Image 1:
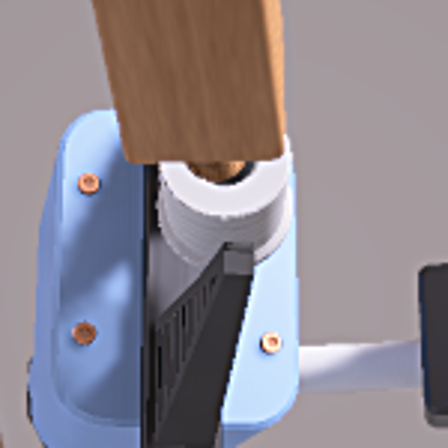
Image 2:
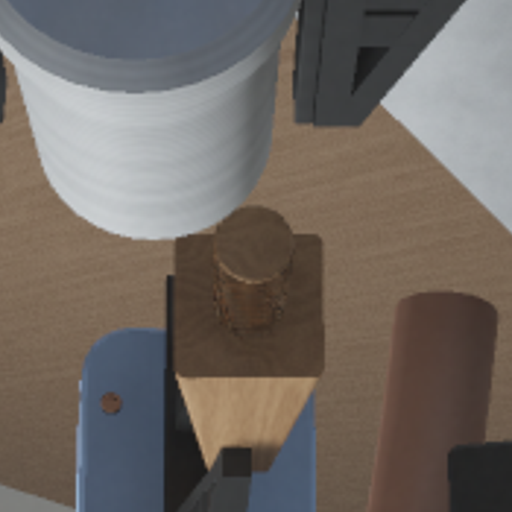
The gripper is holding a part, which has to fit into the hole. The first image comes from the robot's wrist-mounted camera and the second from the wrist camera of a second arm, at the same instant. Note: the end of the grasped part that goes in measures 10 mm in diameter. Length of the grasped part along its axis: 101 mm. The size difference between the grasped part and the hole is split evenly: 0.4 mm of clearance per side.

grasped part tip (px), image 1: [214, 152]
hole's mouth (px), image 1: [224, 155]
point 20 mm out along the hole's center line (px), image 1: [223, 104]
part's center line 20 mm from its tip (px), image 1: [204, 92]
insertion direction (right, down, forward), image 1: [-0.02, 0.28, 0.96]
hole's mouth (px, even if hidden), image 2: [154, 131]
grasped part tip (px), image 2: [253, 242]
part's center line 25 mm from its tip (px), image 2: [248, 314]
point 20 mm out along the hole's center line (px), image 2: [163, 228]
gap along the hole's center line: 26 mm
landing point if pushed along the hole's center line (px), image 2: [263, 118]
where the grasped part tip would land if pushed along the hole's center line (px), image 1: [217, 213]
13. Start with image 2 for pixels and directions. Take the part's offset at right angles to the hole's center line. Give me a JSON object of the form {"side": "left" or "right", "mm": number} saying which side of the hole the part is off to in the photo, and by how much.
{"side": "right", "mm": 11}
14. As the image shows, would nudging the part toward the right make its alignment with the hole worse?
Yes
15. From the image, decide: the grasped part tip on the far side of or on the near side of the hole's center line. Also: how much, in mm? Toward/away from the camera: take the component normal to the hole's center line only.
1 mm to the far side
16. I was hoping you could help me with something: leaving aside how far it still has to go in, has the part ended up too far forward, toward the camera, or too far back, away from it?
back
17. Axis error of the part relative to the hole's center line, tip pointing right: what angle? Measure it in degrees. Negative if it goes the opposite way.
0
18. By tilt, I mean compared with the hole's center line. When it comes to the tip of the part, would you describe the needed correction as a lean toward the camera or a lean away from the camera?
Away
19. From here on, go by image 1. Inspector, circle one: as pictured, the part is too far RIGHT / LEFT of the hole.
Left
